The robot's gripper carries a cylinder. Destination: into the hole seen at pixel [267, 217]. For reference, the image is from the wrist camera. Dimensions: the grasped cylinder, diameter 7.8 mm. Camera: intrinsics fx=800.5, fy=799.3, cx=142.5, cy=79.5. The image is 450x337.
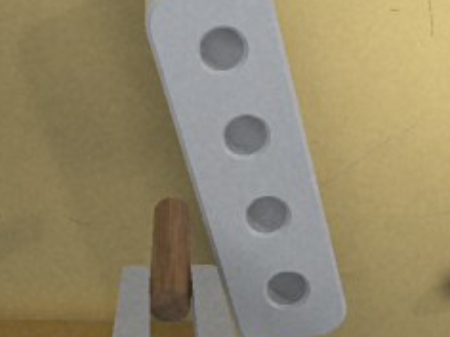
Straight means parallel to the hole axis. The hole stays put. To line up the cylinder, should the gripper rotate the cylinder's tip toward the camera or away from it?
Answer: Rotate the tip 3° away from the camera.
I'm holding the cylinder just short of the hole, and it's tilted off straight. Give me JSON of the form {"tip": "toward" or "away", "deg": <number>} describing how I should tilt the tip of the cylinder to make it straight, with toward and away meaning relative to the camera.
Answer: {"tip": "away", "deg": 3}
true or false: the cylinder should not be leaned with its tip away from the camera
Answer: false
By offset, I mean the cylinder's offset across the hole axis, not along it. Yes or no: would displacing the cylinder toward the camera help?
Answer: No
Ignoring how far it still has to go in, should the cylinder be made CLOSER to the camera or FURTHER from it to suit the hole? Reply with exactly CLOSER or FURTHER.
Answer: FURTHER
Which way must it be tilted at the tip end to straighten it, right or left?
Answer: left
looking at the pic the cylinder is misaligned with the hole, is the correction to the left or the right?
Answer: to the right
